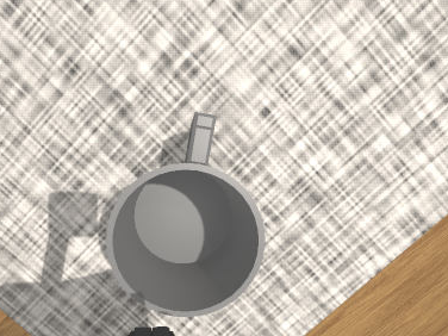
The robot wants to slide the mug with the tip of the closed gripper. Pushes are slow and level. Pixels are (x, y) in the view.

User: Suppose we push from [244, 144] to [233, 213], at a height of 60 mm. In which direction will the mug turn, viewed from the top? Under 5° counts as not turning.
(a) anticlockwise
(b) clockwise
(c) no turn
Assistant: b
